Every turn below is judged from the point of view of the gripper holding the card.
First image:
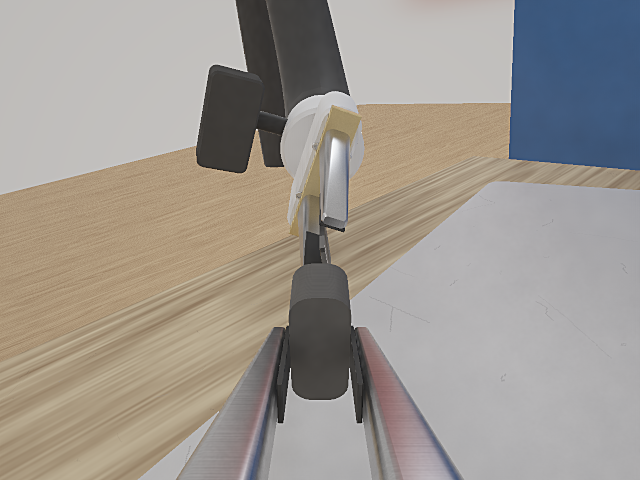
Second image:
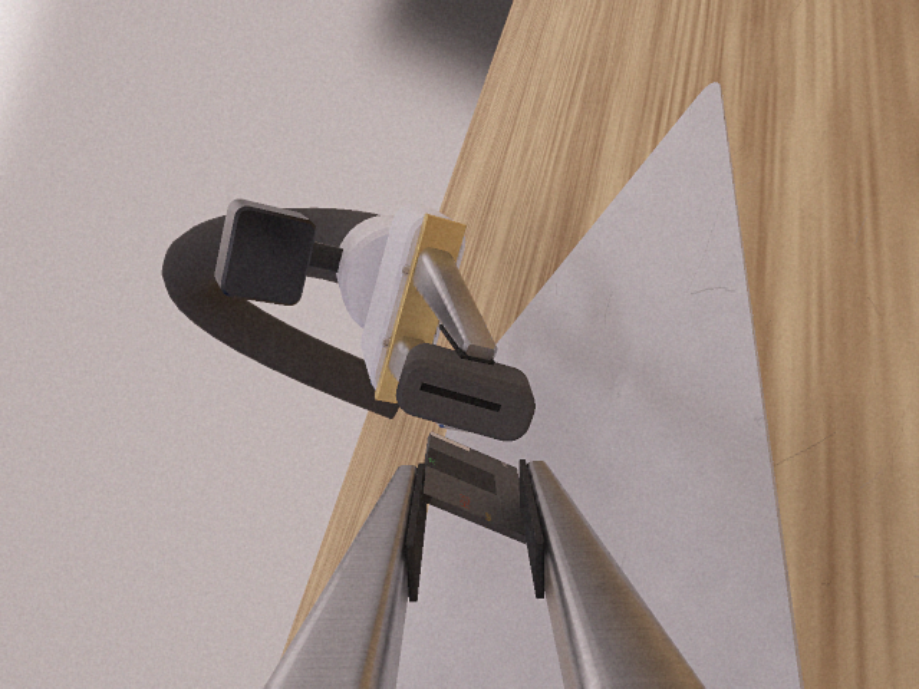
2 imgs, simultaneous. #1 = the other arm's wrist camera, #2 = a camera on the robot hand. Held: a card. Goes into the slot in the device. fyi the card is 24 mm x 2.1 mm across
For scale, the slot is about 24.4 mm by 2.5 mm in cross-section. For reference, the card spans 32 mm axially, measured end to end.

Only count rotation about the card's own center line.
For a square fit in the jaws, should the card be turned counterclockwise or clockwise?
counterclockwise

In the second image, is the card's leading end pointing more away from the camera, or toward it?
away
